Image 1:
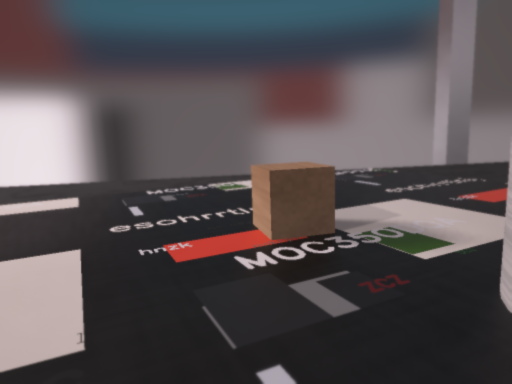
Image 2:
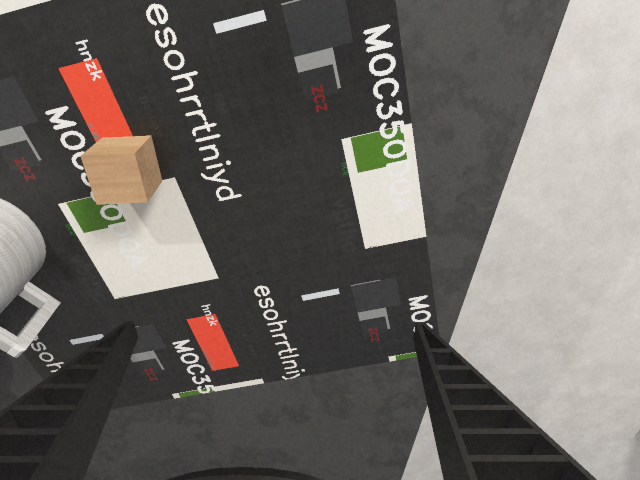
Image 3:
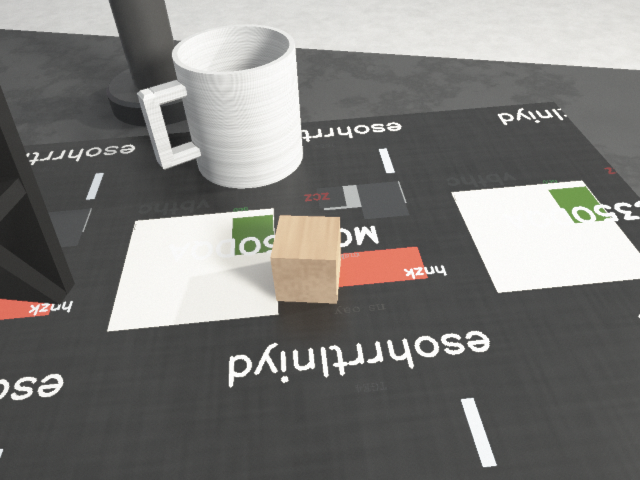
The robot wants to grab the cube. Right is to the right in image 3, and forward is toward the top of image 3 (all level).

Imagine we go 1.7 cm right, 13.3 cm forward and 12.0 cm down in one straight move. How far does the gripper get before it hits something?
All the way
